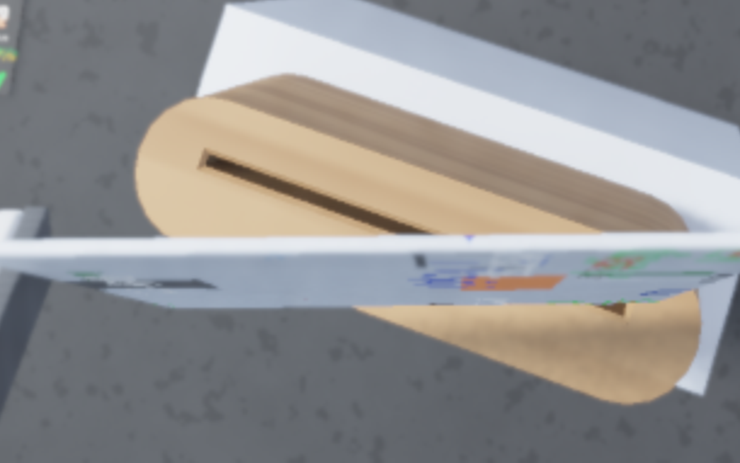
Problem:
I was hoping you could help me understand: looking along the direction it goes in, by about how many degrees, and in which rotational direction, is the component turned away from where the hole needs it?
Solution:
19° counterclockwise
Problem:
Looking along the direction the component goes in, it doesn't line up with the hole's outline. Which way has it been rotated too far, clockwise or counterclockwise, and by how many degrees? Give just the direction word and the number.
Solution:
counterclockwise 19
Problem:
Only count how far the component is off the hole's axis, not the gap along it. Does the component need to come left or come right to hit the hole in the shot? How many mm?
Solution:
Left, 2.8 mm
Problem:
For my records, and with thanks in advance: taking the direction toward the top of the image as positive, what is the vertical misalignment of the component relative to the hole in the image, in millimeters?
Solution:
-4.9 mm
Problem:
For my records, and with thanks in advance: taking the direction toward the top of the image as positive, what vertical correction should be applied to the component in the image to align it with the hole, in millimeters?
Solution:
+4.9 mm
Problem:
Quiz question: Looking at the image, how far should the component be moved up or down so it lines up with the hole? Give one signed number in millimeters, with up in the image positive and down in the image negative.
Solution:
+4.9 mm
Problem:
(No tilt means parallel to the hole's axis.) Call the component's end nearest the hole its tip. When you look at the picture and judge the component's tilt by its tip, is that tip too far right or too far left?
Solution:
The tip is too far left.
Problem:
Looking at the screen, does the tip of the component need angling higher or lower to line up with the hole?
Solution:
Higher
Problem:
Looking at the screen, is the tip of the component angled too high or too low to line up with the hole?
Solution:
Too low
